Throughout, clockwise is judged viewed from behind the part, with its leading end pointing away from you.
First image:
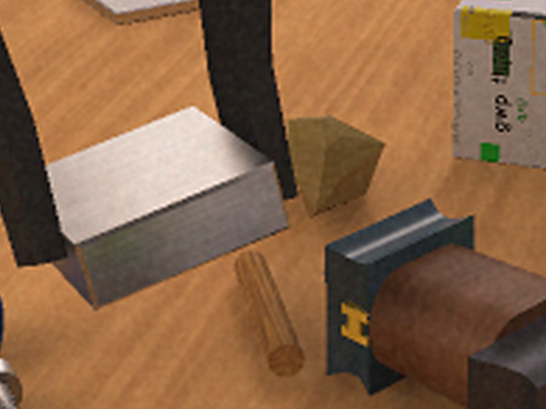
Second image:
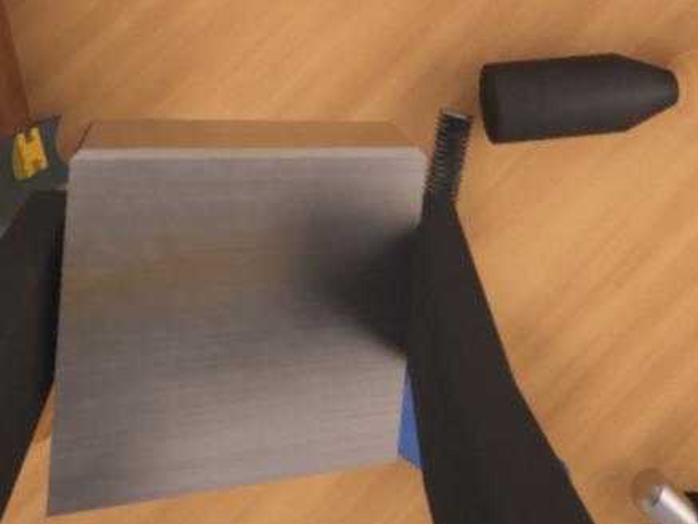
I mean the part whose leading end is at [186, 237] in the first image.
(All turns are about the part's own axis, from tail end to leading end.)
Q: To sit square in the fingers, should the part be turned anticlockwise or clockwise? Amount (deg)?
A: 9 degrees anticlockwise
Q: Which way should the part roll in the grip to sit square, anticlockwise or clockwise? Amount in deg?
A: 9 degrees anticlockwise
